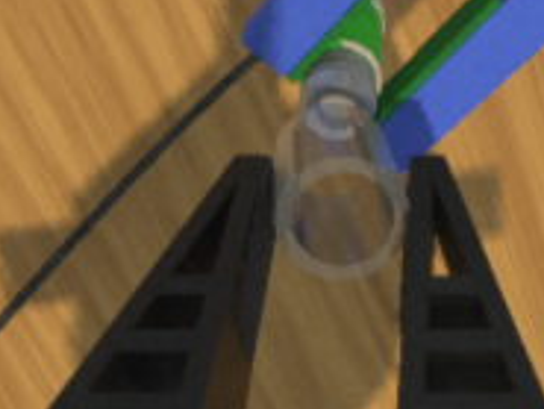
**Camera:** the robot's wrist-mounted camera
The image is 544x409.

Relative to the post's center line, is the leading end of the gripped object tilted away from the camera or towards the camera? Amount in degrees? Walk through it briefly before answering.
Leading end at [331, 156]
20 mm back along its center line: [340, 204]
If it were straight, that would be at [324, 220]
The difference has a component of 17.4 px towards the camera
At about 6.07 px/mm, that's 17.4 / 6.07 = 2.9 mm
Its back end leans asin(2.9 / 20) = 8° that way, so its leading end points away from the camera
Final answer: 8 deg away
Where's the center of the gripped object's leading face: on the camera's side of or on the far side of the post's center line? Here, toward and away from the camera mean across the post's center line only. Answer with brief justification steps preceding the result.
Leading end at [331, 156], post at [336, 112]
Gap along the axis ≈ 12.8 mm
Pushed straight on, it lands at [335, 122]
Its miss has a component of 10.3 px away from the camera
Scale that way ≈ 5.28 px/mm
Offset = 10.3 / 5.28 = 2.0 mm
Final answer: far side
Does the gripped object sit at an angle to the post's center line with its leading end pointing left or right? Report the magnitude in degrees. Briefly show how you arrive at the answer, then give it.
Leading end at [331, 156]
20 mm back along its center line: [340, 204]
If it were straight, that would be at [324, 220]
The difference has a component of 14.3 px right
At about 7.13 px/mm, that's 14.3 / 7.13 = 2.0 mm
Its back end leans asin(2.0 / 20) = 6° that way, so its leading end points left
Final answer: 6 deg left
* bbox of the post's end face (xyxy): [305, 84, 367, 139]
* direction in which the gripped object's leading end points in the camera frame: [-0.19, -0.38, 0.91]
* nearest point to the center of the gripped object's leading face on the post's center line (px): [333, 145]
